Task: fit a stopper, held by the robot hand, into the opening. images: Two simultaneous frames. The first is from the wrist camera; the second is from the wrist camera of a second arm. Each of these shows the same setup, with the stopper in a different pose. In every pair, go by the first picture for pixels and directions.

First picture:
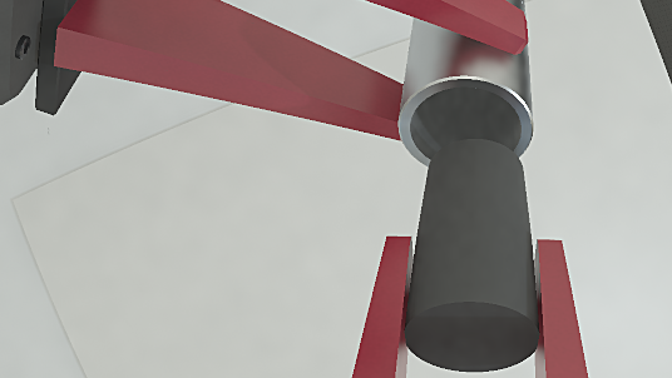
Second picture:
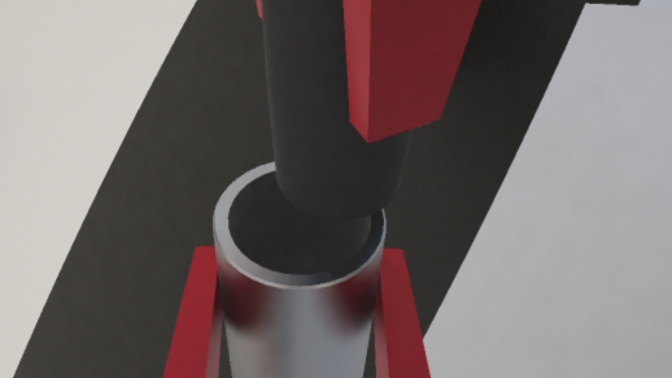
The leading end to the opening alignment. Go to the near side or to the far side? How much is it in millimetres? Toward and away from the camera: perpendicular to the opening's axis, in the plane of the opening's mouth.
near side, 8 mm
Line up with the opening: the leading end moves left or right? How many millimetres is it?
left, 2 mm

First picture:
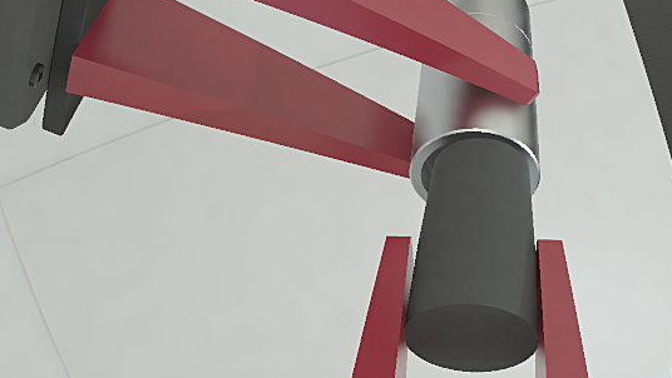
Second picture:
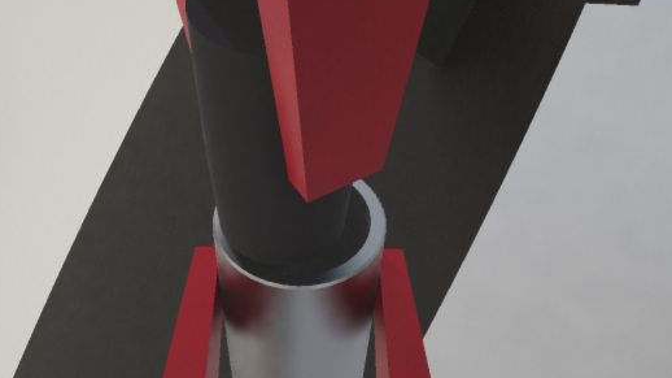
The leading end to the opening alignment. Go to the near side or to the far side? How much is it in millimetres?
far side, 2 mm
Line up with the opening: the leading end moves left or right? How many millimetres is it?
left, 1 mm

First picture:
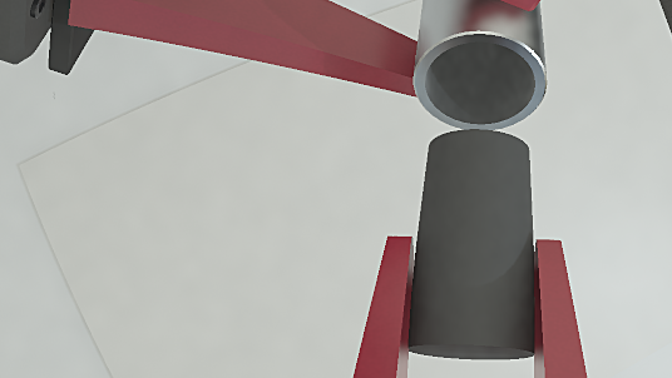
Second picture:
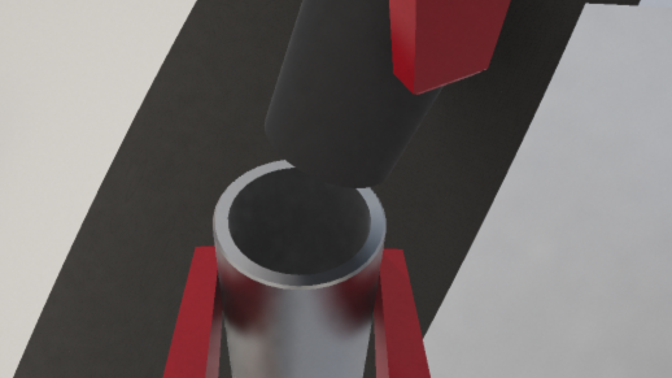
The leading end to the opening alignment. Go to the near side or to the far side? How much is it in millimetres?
near side, 5 mm
